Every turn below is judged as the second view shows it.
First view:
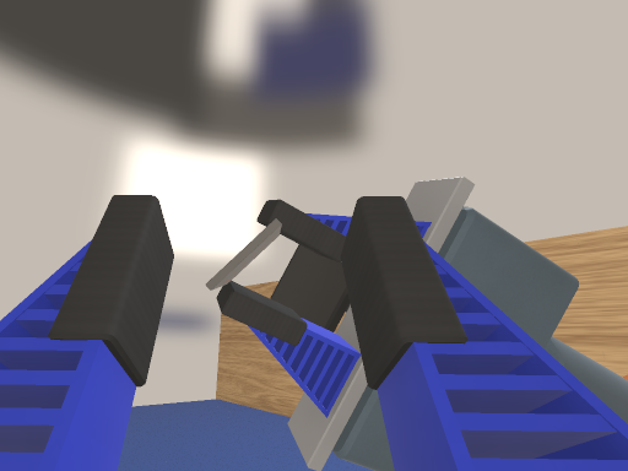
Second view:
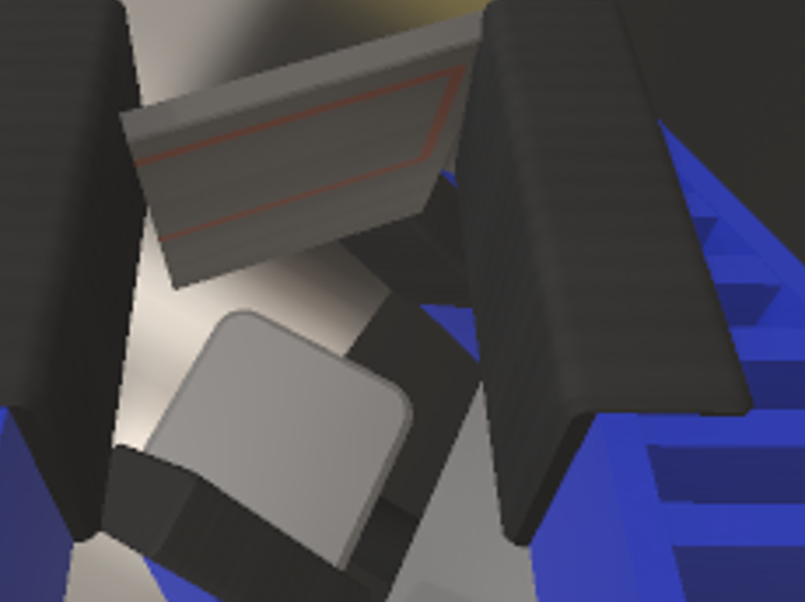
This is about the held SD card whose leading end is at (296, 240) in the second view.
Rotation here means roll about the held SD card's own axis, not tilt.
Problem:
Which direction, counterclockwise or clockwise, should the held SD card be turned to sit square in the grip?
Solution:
clockwise
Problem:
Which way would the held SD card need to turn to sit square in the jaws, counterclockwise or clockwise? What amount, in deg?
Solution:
clockwise, 19.5°
